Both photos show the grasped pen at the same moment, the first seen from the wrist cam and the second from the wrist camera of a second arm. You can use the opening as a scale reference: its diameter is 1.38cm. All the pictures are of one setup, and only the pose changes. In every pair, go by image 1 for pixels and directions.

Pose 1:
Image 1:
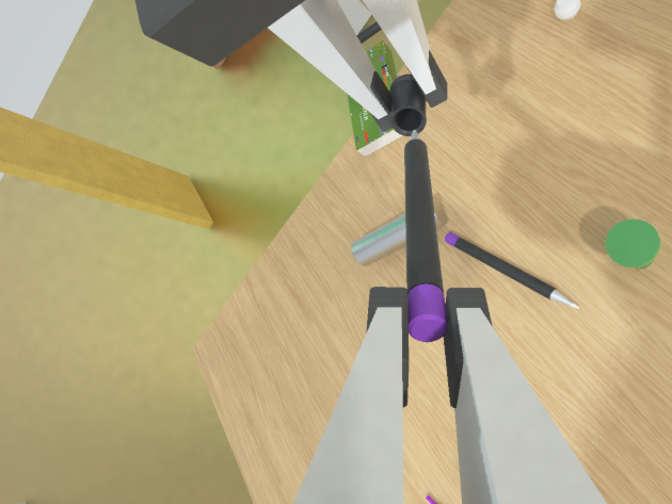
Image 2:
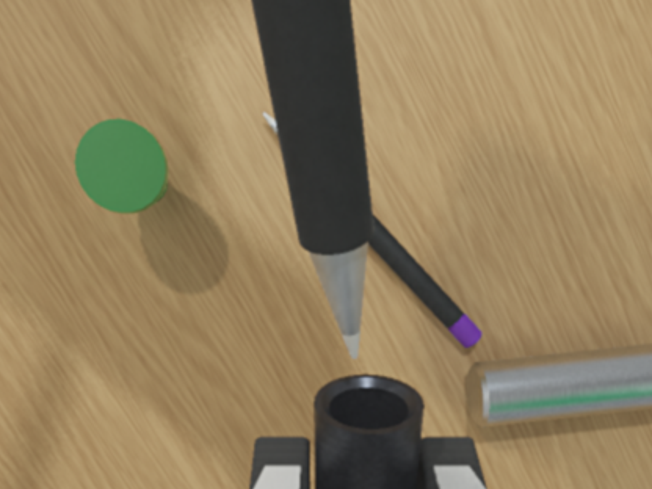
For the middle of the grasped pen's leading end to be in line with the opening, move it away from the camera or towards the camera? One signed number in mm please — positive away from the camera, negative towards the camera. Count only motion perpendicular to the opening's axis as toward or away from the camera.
0
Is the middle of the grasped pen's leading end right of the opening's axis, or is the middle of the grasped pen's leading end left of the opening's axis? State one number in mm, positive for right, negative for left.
+3
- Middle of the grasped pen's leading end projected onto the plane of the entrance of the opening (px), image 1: [414, 121]
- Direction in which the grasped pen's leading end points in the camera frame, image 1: [0.00, -0.61, 0.79]

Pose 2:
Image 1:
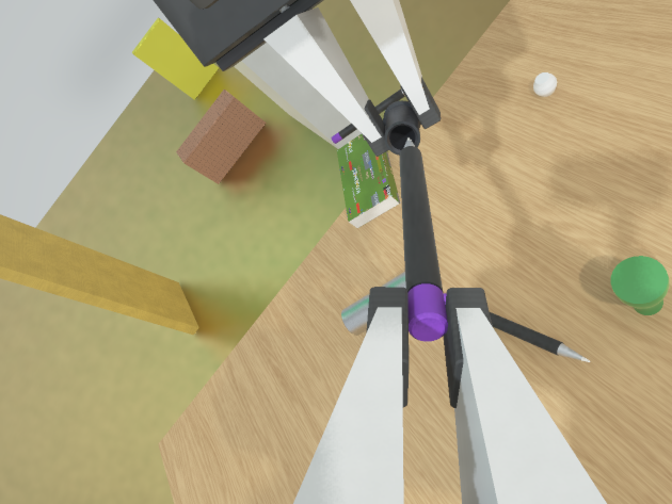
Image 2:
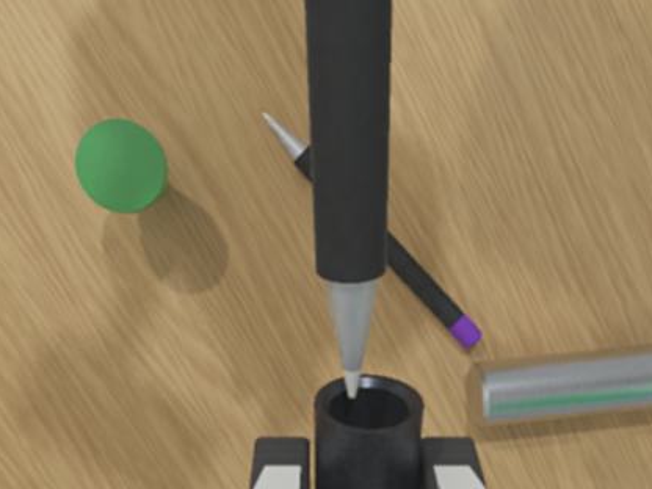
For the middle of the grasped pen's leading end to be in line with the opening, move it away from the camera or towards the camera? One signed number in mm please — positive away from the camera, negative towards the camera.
0
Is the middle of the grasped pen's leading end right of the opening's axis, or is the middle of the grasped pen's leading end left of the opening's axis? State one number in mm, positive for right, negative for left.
+3
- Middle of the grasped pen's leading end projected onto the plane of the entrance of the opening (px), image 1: [408, 138]
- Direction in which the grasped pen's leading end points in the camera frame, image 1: [-0.02, -0.59, 0.81]

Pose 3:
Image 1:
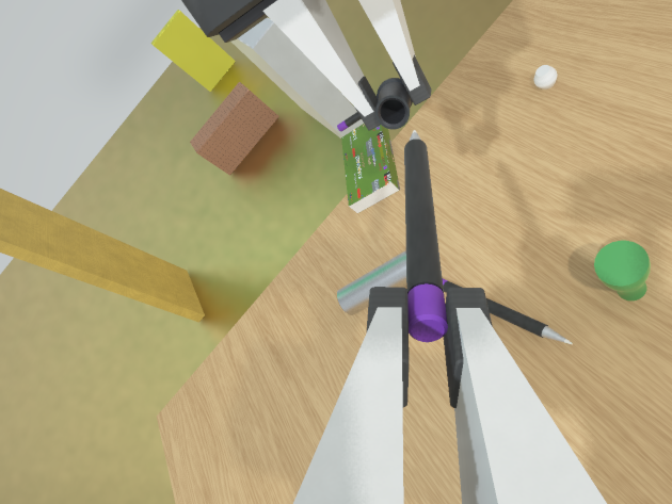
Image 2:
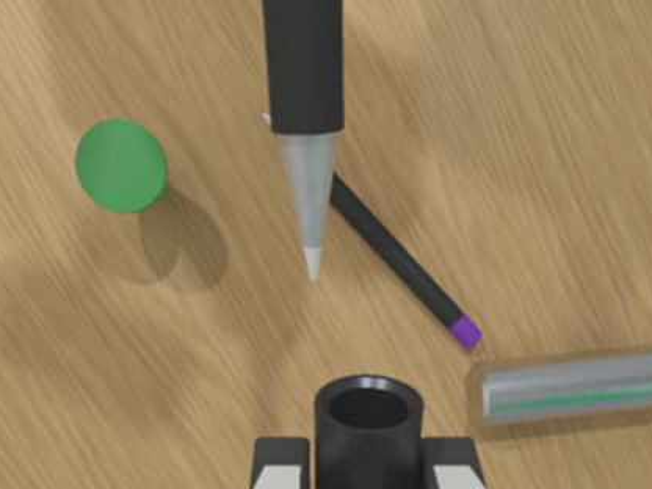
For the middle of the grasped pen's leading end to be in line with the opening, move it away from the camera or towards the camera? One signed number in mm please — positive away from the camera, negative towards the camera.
-2
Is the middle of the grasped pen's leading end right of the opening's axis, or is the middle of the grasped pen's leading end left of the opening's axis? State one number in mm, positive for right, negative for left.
+13
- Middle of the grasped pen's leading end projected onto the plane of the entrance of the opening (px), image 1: [414, 117]
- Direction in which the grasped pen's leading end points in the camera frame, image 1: [0.00, -0.61, 0.79]

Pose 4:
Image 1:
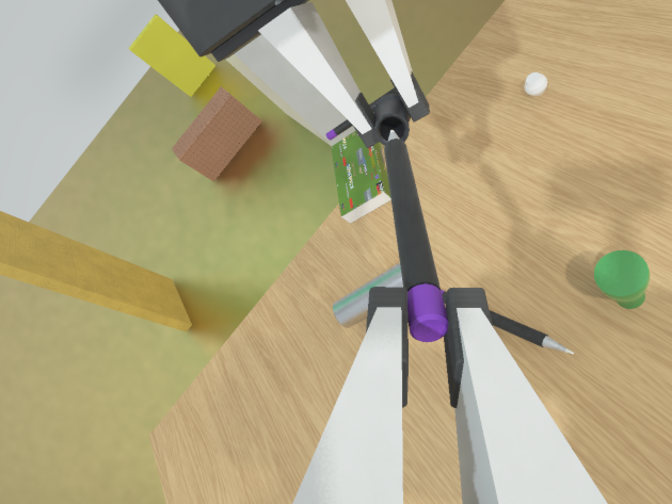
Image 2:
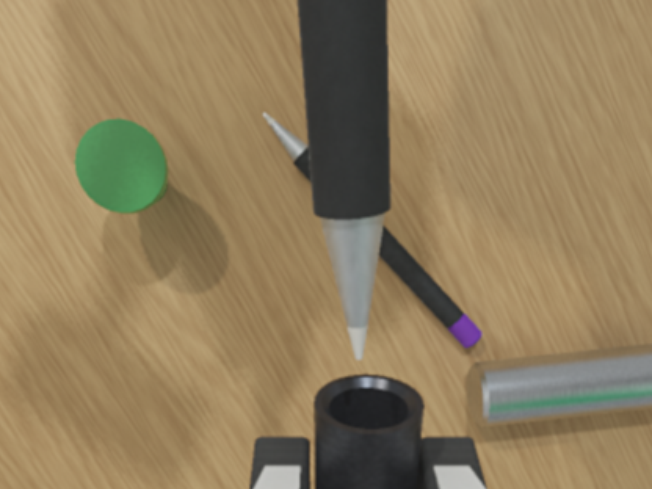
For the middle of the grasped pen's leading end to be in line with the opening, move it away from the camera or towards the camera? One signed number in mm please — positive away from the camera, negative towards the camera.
+4
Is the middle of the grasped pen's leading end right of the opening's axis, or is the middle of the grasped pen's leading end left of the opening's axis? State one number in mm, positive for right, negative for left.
0
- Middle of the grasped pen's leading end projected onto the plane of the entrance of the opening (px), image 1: [392, 123]
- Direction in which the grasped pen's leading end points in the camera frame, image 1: [-0.09, -0.61, 0.78]

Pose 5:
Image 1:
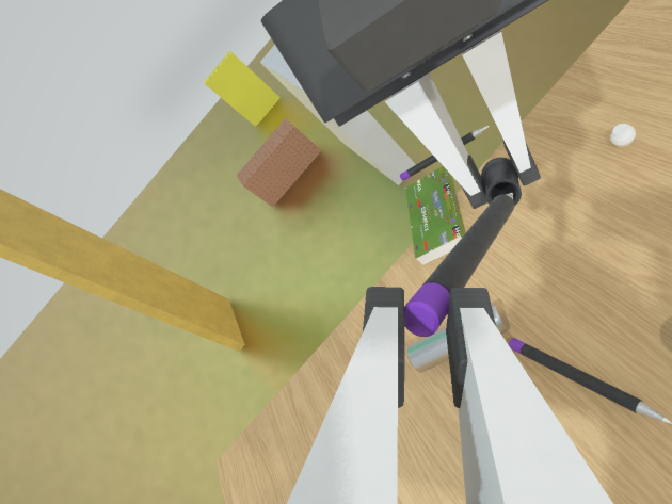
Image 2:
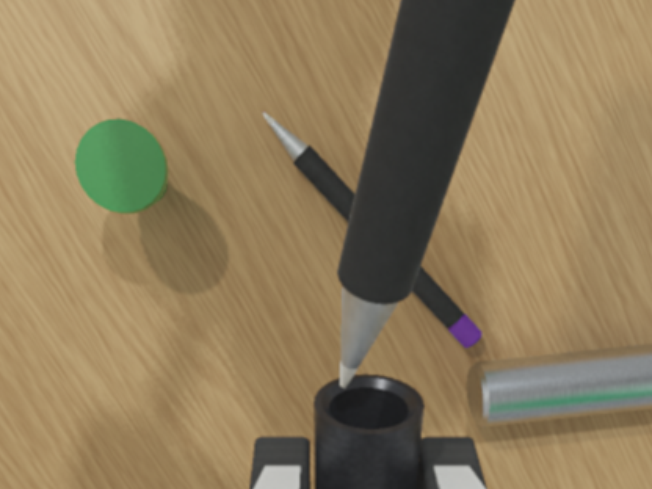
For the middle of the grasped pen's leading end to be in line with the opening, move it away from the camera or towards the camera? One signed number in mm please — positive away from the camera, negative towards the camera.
+1
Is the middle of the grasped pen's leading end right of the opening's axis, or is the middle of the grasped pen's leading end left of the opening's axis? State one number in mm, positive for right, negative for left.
+4
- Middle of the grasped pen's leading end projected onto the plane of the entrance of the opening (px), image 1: [510, 190]
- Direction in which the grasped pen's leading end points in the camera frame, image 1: [0.39, -0.37, 0.84]
